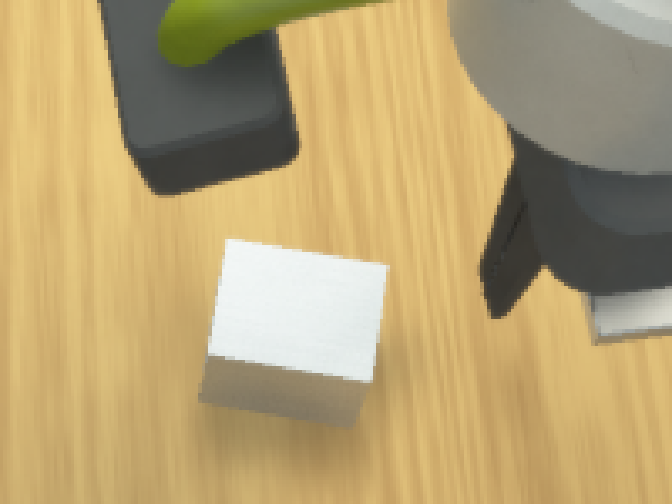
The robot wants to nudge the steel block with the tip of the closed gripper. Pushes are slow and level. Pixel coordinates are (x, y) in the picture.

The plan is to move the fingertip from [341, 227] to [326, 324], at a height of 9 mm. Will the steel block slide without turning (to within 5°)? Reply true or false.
false
